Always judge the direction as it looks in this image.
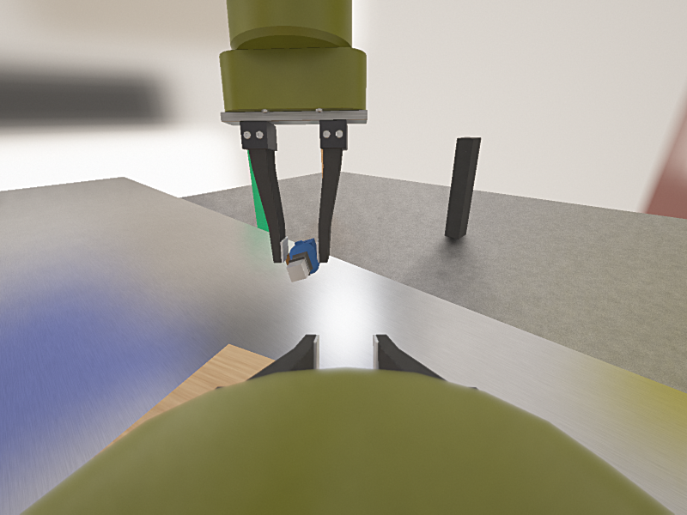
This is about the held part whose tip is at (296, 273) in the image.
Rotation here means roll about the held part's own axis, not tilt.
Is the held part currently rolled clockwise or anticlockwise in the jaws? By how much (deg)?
16 degrees anticlockwise

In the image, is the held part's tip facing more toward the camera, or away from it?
toward

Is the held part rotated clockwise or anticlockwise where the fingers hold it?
anticlockwise
